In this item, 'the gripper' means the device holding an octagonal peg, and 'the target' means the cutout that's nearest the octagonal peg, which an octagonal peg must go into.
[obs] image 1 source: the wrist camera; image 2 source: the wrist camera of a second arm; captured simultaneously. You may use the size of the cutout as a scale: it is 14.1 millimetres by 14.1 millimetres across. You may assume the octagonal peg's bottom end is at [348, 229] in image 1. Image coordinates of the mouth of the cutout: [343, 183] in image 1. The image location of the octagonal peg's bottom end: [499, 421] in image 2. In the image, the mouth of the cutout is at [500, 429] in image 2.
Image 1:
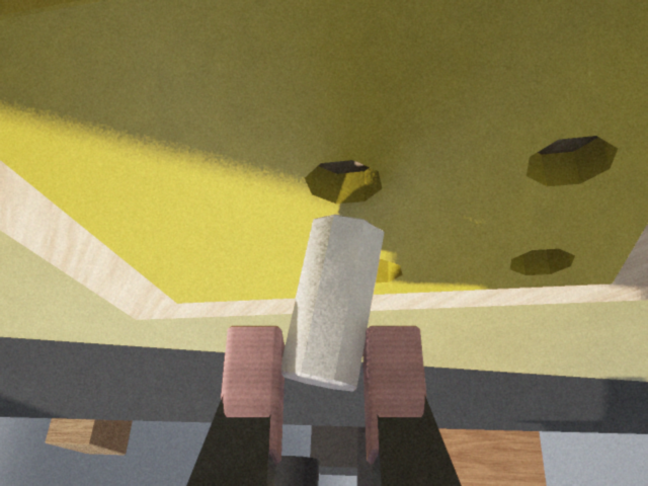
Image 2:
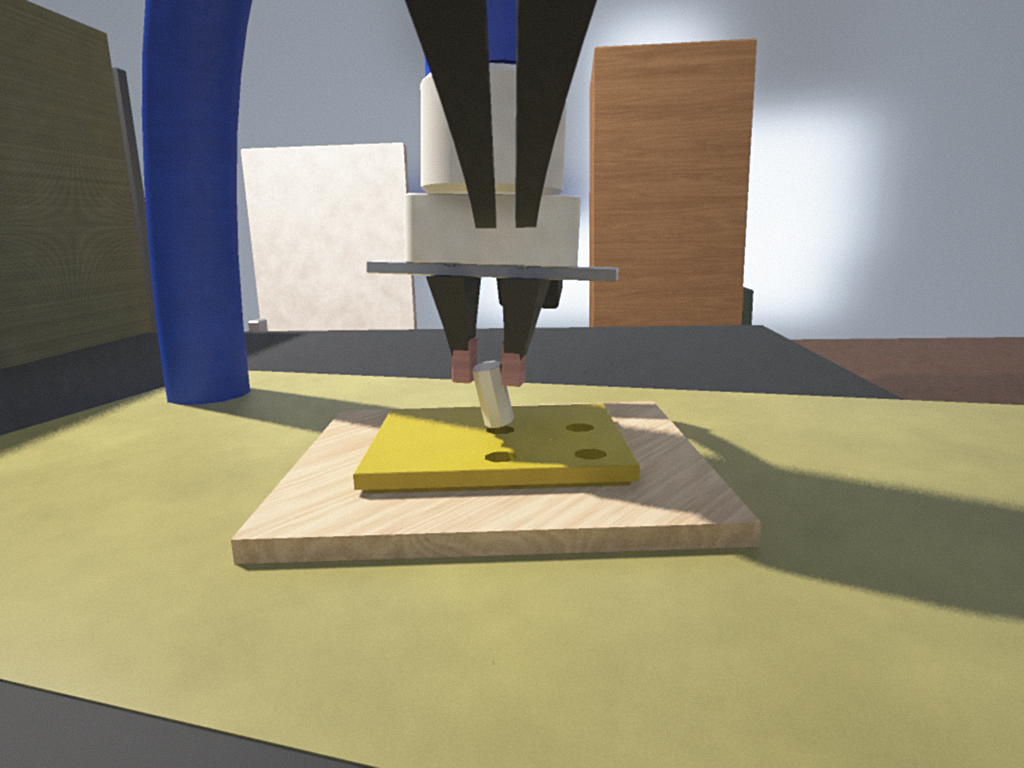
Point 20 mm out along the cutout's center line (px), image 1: [340, 279]
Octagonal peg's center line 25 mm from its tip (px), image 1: [323, 355]
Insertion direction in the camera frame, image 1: [0.04, -0.88, 0.47]
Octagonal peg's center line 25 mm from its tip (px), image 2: [488, 375]
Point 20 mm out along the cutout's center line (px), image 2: [499, 391]
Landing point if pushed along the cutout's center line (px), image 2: [500, 434]
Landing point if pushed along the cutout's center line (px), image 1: [349, 202]
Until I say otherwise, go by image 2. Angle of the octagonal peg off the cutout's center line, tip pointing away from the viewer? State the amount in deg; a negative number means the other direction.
6
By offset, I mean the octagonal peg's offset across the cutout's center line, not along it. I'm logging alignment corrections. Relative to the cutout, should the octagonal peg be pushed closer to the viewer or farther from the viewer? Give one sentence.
It should be pushed farther from the viewer.
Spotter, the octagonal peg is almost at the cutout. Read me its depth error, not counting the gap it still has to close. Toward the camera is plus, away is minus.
+7 mm
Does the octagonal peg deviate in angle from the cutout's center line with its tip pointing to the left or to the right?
Right
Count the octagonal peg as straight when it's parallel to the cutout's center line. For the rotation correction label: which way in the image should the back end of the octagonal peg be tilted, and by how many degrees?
Right, 10°
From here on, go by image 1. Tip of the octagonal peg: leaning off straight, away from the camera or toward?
Toward
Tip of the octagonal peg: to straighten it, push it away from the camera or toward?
Away
